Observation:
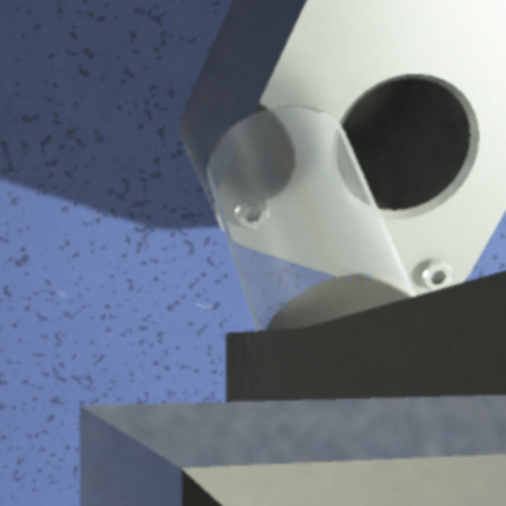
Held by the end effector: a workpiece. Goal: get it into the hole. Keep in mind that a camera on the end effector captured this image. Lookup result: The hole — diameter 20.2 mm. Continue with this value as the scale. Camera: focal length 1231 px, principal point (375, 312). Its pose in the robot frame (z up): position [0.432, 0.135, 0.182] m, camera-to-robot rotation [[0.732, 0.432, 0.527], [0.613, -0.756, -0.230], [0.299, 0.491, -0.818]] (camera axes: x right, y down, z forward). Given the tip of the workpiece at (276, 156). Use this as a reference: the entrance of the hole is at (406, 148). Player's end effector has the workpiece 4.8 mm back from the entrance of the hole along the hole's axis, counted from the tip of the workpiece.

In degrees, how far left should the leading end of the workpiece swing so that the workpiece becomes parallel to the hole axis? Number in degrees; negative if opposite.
-1

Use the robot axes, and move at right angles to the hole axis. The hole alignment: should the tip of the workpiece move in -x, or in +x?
+x

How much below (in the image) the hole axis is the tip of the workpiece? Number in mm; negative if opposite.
-3

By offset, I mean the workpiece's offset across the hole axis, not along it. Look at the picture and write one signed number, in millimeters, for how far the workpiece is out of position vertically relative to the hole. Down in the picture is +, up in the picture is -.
-3 mm

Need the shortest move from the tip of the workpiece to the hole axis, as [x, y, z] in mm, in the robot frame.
[17.4, 10.1, 0.0]

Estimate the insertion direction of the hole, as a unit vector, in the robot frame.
[0.00, 0.00, -1.00]

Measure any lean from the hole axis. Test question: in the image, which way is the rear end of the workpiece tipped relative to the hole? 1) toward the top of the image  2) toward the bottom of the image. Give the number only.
2

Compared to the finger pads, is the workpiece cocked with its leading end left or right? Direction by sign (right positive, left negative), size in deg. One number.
-5

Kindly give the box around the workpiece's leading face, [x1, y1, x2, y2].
[213, 106, 338, 203]

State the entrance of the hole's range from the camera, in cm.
17.6 cm

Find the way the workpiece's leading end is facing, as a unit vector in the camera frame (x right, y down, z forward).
[-0.30, -0.75, 0.59]

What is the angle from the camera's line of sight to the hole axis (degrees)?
30°

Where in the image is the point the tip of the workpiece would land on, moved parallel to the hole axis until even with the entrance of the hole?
(268, 142)

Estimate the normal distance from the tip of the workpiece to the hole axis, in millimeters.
20 mm
